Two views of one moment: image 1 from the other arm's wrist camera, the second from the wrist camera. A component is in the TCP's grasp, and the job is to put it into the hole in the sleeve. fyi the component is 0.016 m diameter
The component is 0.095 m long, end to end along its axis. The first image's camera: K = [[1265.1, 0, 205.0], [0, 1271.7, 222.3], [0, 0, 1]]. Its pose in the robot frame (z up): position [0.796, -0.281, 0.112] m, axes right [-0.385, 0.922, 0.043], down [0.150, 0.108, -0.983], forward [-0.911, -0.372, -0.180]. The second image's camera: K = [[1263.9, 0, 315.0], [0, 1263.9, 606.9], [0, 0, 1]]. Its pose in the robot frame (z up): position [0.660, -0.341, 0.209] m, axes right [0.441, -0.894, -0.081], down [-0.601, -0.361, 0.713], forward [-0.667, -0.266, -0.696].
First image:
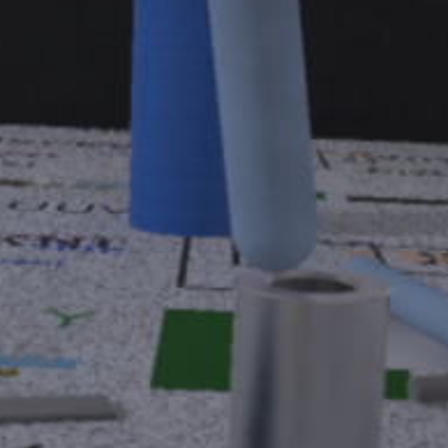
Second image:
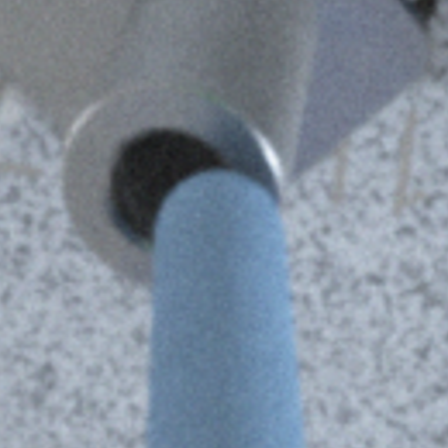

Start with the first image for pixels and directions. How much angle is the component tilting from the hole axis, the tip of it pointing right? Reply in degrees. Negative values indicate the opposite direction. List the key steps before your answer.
Tip at (279, 270)
30 mm back along its center line: (263, 109)
If it were straight, that would be at (287, 109)
The difference has a component of 24.2 px left
At about 5.5 px/mm, that's 24.2 / 5.5 = 4.4 mm
Its back end leans asin(4.4 / 30) = 8° that way, so its tip points right
Answer: 8
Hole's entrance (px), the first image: (313, 282)
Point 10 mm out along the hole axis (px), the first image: (316, 229)
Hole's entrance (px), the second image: (171, 196)
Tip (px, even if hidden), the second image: (219, 207)
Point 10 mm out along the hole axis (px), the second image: (158, 236)
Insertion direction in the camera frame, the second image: [0.08, -0.71, 0.70]
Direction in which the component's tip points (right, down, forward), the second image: [-0.07, -0.72, 0.69]
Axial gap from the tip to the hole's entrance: 1.9 mm
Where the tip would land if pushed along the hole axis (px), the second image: (221, 200)
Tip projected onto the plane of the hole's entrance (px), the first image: (278, 280)

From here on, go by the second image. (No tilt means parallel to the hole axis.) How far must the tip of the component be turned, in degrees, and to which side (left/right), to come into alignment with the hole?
8 degrees, right

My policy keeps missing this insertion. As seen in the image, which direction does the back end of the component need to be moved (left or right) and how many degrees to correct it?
Left, 8 degrees
